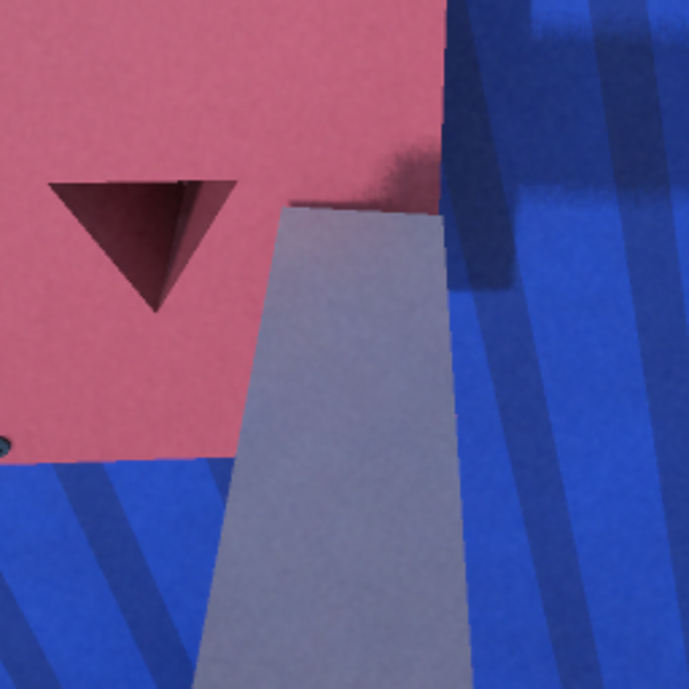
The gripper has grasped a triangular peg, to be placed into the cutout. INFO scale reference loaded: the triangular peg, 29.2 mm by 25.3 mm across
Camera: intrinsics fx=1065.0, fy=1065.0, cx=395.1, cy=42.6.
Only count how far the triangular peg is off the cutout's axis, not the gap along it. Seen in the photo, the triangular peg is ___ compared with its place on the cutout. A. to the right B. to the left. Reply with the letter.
A
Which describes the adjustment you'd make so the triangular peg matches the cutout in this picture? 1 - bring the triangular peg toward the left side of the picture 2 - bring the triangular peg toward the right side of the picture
1
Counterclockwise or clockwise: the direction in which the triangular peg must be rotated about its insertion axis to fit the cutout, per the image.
counterclockwise
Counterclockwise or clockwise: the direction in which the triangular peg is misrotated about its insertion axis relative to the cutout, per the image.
clockwise
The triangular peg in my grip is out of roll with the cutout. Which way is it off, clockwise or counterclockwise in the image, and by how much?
Clockwise, by 2.9°.
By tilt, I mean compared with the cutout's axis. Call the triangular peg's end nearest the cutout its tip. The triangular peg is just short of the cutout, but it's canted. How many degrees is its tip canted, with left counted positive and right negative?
-3.6°
